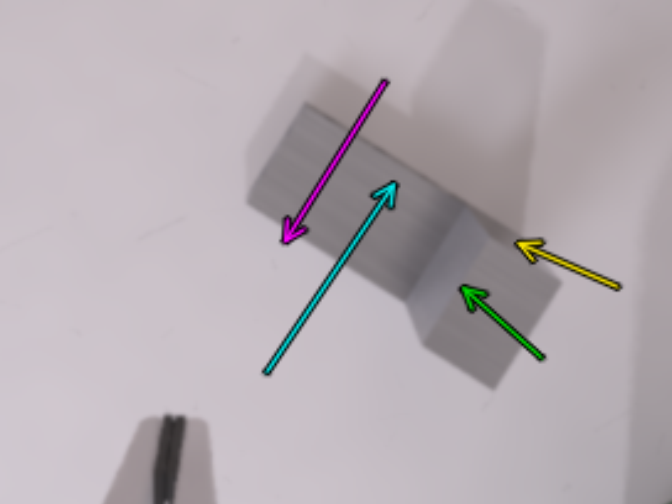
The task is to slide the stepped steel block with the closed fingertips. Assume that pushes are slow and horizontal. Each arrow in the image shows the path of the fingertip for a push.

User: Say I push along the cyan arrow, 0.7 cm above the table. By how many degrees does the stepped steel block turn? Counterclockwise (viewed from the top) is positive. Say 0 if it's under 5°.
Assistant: -44
